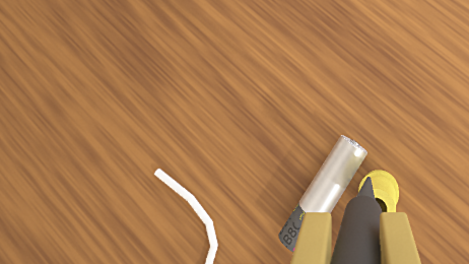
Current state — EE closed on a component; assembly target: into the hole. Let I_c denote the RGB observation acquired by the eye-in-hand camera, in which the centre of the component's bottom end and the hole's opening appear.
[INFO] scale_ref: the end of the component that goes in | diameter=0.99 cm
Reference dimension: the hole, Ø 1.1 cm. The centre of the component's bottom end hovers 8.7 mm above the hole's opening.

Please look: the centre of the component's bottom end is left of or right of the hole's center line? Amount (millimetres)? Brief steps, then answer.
Leading end at [368, 178], hole at [375, 210]
Gap along the axis ≈ 8.7 mm
Pushed straight in, it lands at [369, 175]
Its miss has a component of 5.2 px left
Scale that way ≈ 2.16 px/mm
Offset = 5.2 / 2.16 = 2.4 mm
So: Left, 2.4 mm
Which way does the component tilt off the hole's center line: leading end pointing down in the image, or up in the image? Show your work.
Leading end at [368, 178]
50 mm back along its center line: [361, 226]
If it were straight, that would be at [359, 203]
The difference has a component of 23.6 px down in the image
At about 3.35 px/mm, that's 23.6 / 3.35 = 7.0 mm
Its back end leans asin(7.0 / 50) = 8° that way, so its leading end points up in the image
So: Up
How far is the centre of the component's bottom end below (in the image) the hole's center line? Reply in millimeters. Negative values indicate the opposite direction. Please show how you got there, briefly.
Leading end at [368, 178], hole at [375, 210]
Gap along the axis ≈ 8.7 mm
Pushed straight in, it lands at [369, 175]
Its miss has a component of 34.3 px up in the image
Scale that way ≈ 2.28 px/mm
Offset = 34.3 / 2.28 = 15.0 mm
So: -15.0
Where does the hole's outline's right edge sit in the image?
[387, 210]
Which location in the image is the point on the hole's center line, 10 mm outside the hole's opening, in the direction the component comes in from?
[374, 215]
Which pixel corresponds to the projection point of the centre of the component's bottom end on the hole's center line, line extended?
[374, 214]
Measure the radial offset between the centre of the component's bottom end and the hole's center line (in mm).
15.2 mm
